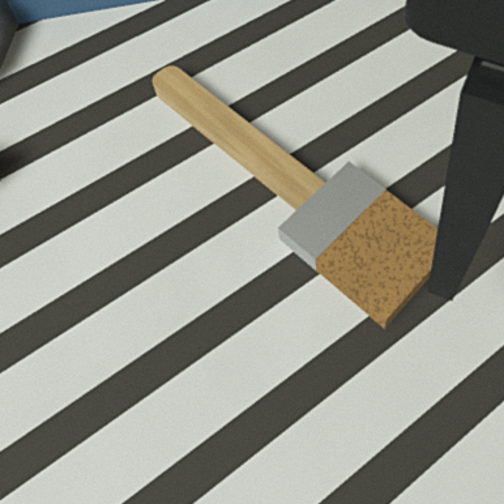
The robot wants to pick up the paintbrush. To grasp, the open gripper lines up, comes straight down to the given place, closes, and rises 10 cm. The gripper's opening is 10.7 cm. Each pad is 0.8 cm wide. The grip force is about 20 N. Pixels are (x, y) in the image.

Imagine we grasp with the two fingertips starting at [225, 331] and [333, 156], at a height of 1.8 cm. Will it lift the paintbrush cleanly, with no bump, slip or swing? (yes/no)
no
